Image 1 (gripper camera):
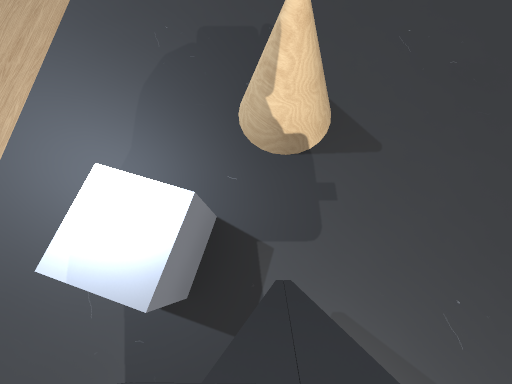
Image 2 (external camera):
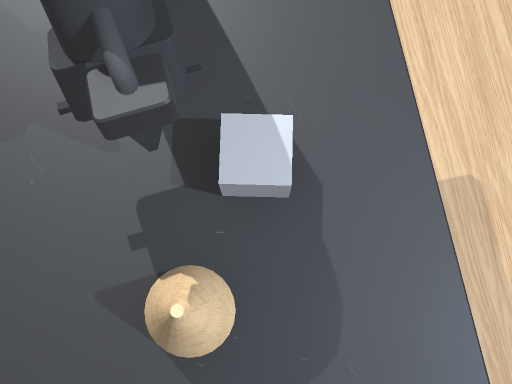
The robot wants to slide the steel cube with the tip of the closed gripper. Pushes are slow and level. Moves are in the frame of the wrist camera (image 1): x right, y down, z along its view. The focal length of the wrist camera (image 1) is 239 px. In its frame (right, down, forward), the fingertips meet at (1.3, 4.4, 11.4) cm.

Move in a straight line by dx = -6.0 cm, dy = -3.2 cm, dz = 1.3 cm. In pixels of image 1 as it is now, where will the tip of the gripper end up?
(167, 216)

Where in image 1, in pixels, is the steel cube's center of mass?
(146, 237)

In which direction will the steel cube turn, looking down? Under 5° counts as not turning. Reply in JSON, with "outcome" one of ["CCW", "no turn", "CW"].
{"outcome": "CCW"}

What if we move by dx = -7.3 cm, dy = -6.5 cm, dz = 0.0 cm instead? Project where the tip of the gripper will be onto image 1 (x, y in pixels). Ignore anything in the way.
(129, 148)

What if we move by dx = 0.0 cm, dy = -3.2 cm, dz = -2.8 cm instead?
(292, 226)

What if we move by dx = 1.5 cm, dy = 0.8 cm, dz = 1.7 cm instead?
(308, 287)
